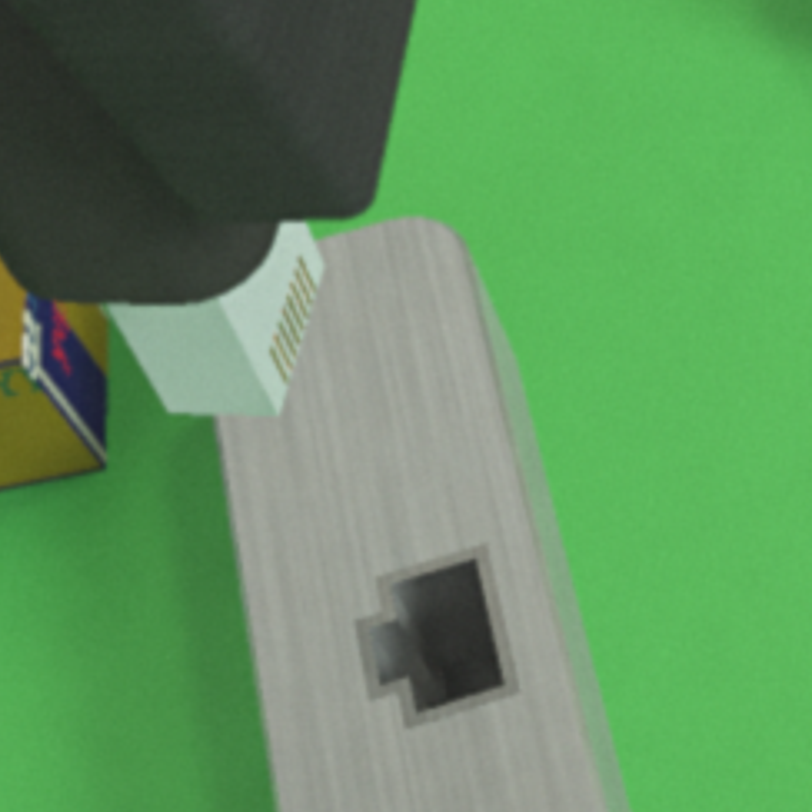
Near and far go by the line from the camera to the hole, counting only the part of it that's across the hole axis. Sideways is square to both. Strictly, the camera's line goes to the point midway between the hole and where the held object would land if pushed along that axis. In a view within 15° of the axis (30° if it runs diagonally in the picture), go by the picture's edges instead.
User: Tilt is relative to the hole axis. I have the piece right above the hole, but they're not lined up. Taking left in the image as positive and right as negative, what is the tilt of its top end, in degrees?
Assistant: -3°

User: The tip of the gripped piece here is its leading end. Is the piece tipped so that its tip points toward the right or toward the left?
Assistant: Its tip points toward the left.

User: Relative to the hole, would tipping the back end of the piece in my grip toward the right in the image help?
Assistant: No

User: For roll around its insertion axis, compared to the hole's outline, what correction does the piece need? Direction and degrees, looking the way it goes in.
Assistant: Counterclockwise 21°

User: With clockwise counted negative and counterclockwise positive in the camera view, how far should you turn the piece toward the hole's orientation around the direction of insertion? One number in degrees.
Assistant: +21°

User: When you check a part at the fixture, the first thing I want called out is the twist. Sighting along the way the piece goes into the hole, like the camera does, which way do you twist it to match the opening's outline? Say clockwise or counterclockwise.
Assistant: counterclockwise

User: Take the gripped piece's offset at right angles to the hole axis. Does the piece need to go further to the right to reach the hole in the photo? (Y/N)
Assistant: Y

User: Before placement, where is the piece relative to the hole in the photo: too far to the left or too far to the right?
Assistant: It's too far to the left.
